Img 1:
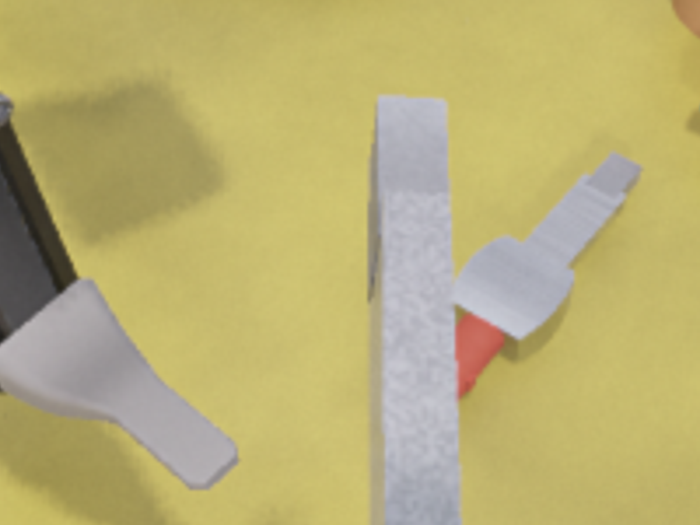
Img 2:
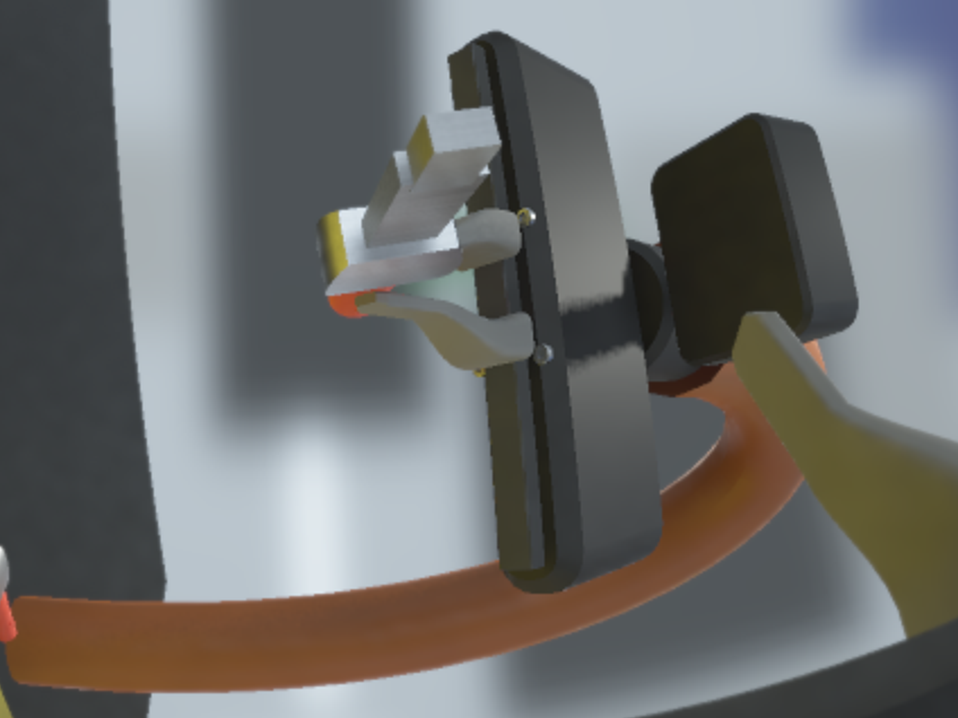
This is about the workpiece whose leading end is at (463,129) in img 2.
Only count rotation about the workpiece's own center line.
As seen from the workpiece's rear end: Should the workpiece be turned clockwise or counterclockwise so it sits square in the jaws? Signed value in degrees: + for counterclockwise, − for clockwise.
+7
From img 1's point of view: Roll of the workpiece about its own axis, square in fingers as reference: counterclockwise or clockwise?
clockwise
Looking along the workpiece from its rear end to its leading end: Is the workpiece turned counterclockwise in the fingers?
no
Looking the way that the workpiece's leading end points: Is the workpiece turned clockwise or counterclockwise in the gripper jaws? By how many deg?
clockwise, 7°
